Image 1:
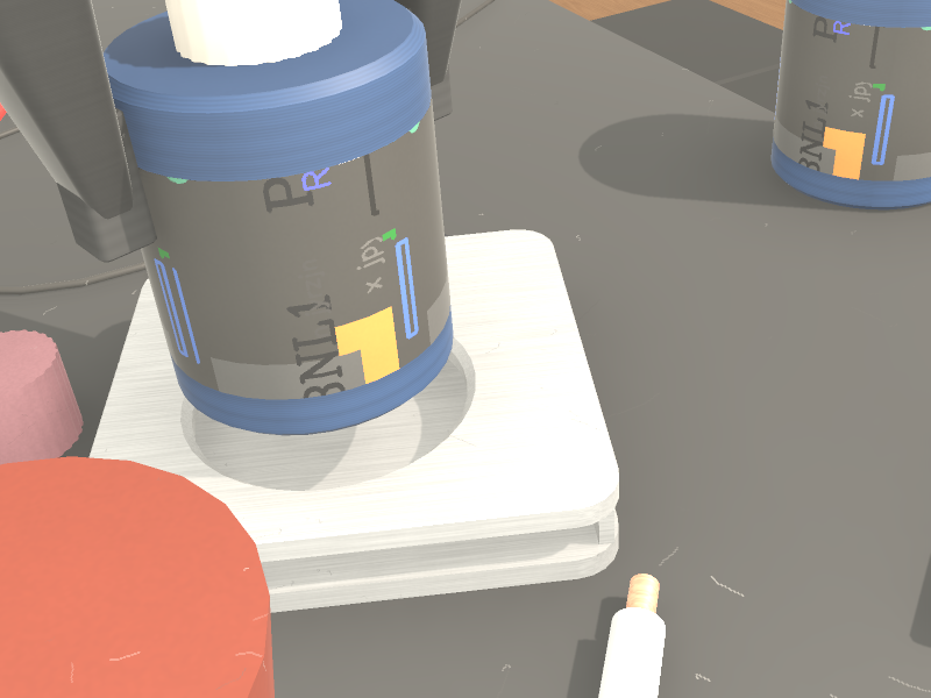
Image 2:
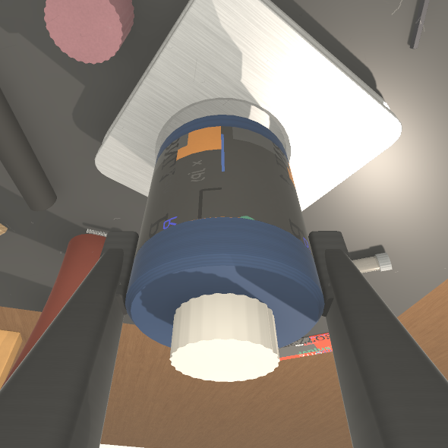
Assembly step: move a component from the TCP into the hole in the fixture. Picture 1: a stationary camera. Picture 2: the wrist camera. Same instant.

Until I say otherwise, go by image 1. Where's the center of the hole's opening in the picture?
(329, 389)
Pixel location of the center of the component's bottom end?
(317, 353)
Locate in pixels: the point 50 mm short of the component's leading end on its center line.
(278, 138)
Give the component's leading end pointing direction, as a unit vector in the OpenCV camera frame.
[0.07, 0.82, 0.57]
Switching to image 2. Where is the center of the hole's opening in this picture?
(222, 158)
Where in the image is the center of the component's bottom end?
(221, 168)
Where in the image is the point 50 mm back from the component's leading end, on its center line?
(222, 262)
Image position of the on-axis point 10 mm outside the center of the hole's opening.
(222, 172)
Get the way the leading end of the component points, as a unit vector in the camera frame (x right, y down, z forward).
[0.02, -0.65, 0.76]
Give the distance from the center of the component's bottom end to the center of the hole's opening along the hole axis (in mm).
9.4 mm
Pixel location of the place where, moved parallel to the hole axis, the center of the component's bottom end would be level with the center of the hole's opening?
(221, 156)
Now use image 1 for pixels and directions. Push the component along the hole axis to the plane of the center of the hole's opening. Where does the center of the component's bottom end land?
(323, 387)
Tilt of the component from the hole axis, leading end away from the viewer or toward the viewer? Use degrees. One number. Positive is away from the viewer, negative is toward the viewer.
0
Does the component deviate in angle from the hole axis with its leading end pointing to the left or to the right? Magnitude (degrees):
0°
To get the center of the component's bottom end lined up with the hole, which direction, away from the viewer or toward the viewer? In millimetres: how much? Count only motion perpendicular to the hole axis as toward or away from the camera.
Toward, 1.1 mm
